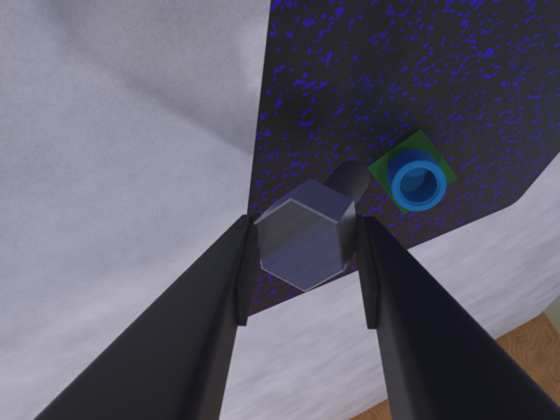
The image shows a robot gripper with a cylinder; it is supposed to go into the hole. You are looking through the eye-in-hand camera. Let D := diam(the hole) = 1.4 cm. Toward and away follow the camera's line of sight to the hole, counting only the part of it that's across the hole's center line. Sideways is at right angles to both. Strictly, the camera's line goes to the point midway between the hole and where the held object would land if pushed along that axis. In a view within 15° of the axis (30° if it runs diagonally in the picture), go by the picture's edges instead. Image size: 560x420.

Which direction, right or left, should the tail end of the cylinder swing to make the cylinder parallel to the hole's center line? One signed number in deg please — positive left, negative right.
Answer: -17
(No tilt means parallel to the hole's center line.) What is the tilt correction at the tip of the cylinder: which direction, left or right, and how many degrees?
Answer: Left, 17°
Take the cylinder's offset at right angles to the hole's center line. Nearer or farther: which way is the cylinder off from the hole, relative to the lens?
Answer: Nearer
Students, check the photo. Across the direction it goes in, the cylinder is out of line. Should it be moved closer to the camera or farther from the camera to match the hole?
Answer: Farther
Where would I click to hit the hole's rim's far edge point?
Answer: (424, 202)
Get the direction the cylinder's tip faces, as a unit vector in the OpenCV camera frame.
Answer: [0.35, -0.36, 0.86]
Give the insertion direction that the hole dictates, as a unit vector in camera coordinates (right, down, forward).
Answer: [0.05, -0.37, 0.93]
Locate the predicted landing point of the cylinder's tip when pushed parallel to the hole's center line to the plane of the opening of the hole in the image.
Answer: (349, 163)
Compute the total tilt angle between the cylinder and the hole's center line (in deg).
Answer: 18°
